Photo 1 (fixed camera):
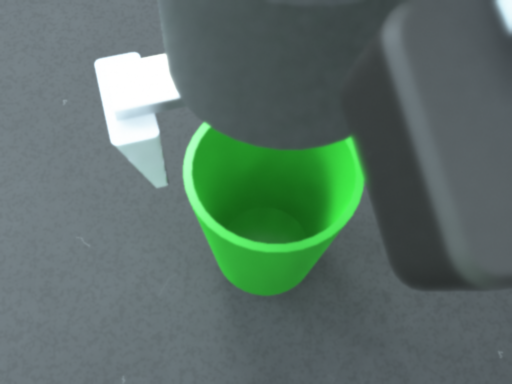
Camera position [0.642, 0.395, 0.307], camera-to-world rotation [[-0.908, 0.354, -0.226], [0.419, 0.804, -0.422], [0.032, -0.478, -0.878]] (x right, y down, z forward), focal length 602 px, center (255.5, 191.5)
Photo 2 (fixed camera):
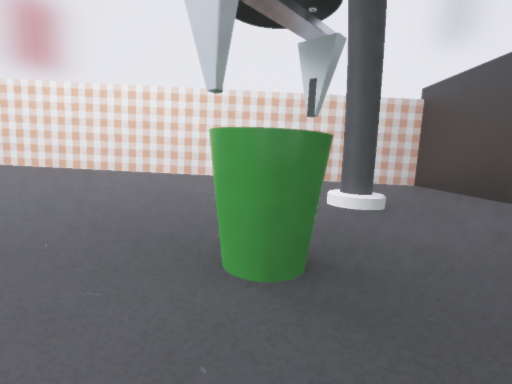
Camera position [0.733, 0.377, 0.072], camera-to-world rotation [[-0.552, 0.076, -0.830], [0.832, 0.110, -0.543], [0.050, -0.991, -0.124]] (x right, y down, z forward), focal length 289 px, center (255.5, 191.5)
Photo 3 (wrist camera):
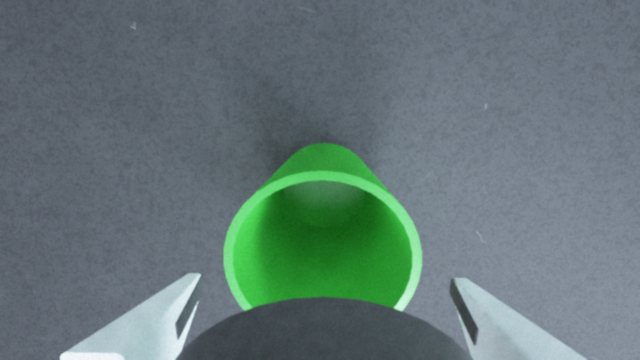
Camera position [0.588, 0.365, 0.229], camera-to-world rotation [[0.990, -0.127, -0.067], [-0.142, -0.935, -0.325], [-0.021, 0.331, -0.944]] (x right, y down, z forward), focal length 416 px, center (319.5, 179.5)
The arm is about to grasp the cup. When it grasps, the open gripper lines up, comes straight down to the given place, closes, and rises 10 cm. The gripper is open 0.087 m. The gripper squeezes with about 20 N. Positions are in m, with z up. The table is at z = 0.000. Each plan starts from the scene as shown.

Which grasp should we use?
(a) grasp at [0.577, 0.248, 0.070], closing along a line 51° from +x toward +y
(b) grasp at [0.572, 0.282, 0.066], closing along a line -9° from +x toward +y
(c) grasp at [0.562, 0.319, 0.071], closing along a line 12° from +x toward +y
(b)

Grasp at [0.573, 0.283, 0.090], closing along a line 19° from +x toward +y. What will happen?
The fingers miss it, and close on air.

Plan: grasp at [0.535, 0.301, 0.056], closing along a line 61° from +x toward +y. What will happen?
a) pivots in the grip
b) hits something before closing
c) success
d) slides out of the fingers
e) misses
d

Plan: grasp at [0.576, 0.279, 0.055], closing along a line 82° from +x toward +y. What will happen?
It's held firmly, and lifts cleanly.
